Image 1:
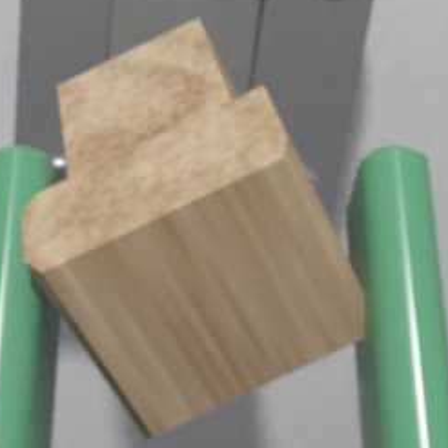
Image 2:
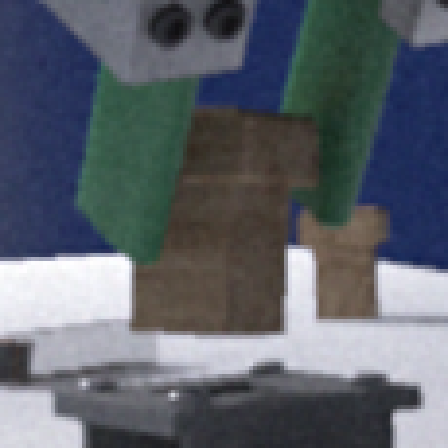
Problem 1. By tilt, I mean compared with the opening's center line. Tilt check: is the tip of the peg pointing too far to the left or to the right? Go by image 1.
left
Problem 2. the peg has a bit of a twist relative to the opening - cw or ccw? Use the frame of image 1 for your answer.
ccw
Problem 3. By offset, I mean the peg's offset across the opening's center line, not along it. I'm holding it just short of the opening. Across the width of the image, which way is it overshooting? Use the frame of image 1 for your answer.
To the left.
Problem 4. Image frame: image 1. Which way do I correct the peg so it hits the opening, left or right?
right
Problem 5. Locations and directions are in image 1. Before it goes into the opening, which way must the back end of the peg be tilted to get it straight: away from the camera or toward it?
The back end must be tilted 2° toward the camera.
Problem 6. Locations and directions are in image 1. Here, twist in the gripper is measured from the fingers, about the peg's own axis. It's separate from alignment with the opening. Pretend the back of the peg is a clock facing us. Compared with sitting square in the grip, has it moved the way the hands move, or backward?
It has moved backward, 24°.
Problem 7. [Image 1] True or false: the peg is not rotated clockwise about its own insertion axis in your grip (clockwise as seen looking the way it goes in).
True
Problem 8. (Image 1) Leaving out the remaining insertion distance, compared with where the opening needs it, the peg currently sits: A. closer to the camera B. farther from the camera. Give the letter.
B
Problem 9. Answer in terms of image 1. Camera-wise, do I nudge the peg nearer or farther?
nearer
